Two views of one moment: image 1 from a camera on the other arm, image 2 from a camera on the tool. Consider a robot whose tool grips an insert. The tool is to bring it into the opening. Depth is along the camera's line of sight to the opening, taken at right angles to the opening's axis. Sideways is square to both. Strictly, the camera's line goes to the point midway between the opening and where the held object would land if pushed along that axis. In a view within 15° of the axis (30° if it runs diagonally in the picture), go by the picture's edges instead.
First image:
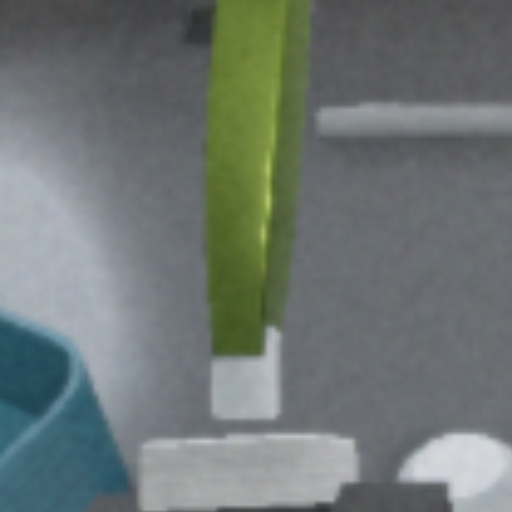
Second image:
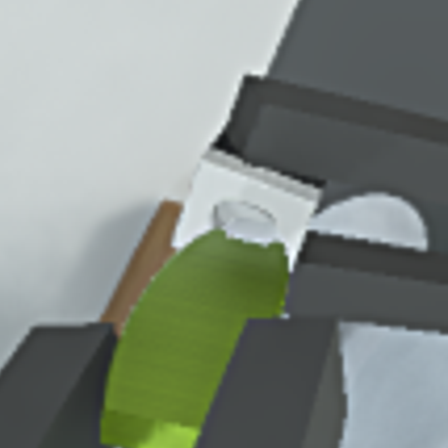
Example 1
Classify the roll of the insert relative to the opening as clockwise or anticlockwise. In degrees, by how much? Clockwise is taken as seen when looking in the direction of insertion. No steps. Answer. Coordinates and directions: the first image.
8.7 degrees anticlockwise
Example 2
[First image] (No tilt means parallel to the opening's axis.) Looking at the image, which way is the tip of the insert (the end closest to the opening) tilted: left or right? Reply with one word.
left
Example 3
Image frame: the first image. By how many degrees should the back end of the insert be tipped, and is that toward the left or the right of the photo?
2.4°, toward the left.
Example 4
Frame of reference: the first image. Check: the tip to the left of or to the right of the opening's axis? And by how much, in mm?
0.7 mm left
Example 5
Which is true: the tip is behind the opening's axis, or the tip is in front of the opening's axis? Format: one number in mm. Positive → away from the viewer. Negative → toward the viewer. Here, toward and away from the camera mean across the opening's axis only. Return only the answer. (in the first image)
-2.4
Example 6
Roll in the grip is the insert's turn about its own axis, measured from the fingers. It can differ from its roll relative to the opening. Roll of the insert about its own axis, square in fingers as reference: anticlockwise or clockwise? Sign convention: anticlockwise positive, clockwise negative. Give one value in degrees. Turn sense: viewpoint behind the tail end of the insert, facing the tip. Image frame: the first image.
-16.4
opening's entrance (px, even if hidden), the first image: (253, 440)
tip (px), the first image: (245, 417)
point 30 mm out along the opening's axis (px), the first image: (252, 141)
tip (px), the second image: (253, 236)
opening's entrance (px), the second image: (241, 225)
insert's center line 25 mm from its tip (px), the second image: (219, 300)
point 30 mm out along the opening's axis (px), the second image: (195, 310)
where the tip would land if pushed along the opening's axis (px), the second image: (255, 231)
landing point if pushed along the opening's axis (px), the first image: (245, 439)
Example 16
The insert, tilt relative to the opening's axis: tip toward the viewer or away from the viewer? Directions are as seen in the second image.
away
